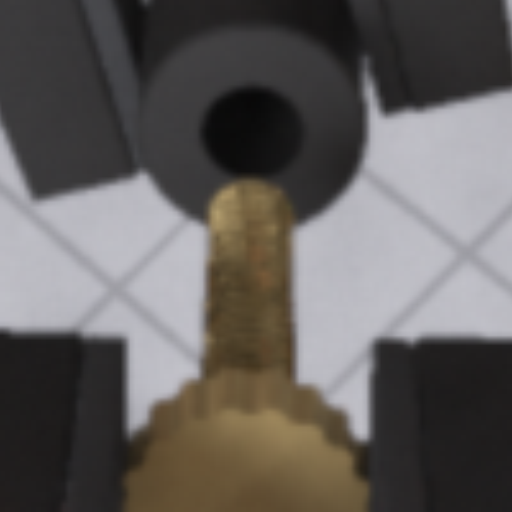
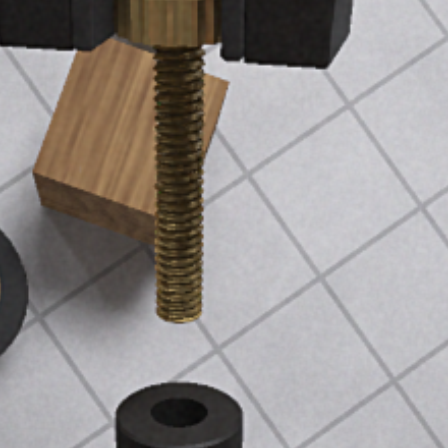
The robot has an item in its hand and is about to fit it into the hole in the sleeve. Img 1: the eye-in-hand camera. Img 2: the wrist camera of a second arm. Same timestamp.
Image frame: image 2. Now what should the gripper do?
It's lined up and straight, so slide it straight in.
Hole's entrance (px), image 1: [252, 133]
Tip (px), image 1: [250, 218]
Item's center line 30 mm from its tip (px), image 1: [247, 437]
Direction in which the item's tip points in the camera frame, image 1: [-0.01, -0.44, 0.90]
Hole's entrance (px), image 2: [179, 412]
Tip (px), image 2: [179, 313]
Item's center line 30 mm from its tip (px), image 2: [179, 73]
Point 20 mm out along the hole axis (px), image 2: [179, 272]
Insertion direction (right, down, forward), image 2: [0.00, 0.86, 0.50]
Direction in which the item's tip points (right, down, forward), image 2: [0.00, 0.86, 0.50]
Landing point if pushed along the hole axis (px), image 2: [179, 412]
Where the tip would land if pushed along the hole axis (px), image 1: [252, 133]

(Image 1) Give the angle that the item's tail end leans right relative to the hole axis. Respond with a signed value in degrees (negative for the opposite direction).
0
